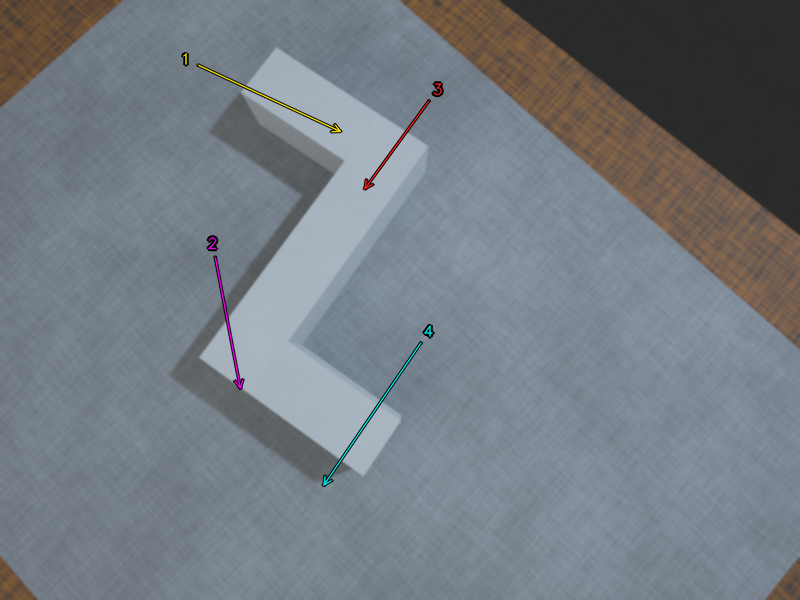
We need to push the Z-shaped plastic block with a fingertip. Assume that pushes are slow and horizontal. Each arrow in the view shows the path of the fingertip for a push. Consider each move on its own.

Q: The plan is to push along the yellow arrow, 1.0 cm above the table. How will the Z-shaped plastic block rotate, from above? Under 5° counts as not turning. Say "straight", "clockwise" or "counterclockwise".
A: clockwise

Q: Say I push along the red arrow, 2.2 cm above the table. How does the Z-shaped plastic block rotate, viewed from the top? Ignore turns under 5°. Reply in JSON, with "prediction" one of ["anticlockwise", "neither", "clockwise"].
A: {"prediction": "neither"}

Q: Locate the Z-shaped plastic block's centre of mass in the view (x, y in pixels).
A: (322, 256)
